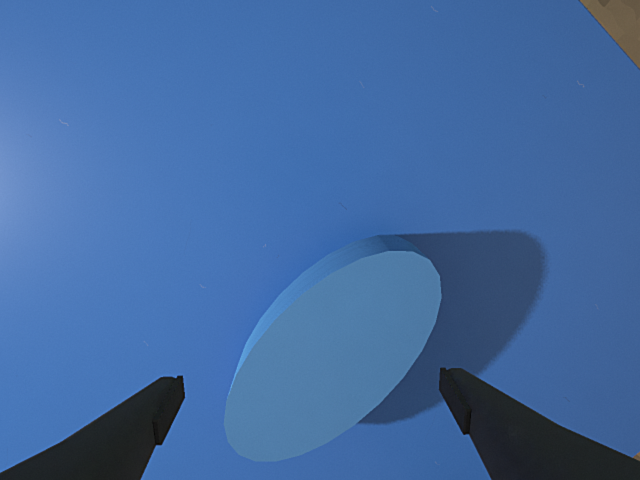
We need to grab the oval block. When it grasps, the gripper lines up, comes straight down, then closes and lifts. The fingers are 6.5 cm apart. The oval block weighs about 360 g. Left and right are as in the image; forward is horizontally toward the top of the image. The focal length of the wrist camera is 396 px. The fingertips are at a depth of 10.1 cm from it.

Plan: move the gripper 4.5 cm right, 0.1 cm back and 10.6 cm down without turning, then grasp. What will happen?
The fingers miss it, and close on air.

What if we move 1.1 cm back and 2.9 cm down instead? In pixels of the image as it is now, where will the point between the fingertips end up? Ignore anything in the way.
[311, 361]

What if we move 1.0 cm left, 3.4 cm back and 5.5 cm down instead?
[287, 377]

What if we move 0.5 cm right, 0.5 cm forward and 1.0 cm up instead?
[334, 386]

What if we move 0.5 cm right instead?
[331, 381]

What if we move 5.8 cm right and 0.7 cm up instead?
[550, 394]

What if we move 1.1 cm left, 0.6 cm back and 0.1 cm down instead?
[271, 400]

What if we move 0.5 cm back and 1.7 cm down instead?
[312, 364]
